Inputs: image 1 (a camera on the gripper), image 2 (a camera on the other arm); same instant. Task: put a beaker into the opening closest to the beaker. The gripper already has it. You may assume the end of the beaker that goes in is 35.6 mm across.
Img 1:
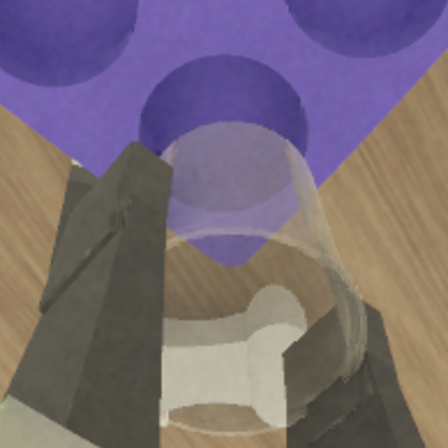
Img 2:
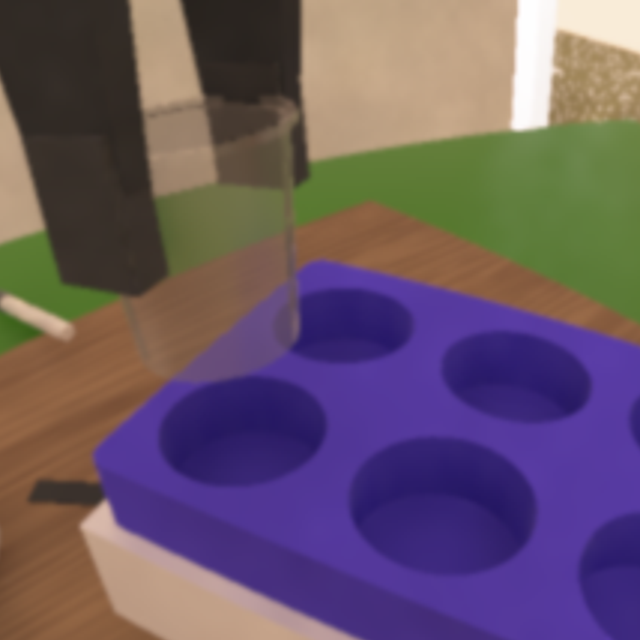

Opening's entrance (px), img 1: (223, 136)
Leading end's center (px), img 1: (231, 198)
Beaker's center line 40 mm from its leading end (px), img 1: (231, 312)
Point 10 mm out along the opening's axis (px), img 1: (224, 153)
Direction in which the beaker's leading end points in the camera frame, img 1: [0.00, -0.34, 0.94]
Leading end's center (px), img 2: (217, 335)
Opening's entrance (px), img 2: (241, 426)
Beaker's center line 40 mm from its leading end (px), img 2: (186, 161)
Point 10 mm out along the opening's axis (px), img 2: (237, 394)
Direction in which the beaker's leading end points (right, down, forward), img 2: [0.10, 0.72, 0.68]
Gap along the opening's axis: 27.6 mm
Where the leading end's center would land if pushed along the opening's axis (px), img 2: (232, 431)
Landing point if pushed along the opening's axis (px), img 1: (227, 146)

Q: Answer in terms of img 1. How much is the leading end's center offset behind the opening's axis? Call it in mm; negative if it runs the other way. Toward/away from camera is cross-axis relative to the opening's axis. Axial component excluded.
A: 2.6

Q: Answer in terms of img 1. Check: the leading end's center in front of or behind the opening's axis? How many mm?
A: Behind, 2.6 mm

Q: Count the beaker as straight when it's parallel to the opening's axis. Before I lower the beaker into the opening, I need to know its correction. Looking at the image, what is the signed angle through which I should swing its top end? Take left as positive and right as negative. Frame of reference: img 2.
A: -2°

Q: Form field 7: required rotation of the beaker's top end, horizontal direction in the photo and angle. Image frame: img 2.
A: Right, 2°

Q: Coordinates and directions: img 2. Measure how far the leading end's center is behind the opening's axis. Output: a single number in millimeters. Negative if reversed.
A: -1.1

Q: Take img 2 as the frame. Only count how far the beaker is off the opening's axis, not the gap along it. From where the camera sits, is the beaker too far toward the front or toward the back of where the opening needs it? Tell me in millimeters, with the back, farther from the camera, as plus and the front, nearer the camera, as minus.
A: -1.1 mm
